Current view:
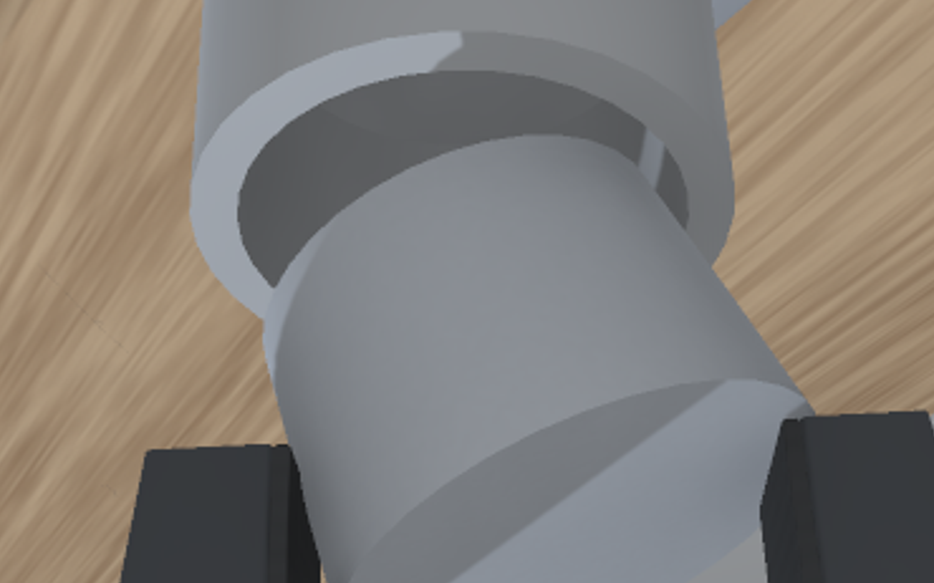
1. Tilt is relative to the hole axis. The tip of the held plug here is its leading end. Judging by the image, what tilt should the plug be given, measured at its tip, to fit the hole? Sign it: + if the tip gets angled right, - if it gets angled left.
20.1°
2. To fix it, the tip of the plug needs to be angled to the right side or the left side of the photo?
It needs to be angled to the right side.
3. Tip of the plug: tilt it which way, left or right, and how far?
20.1° to the right
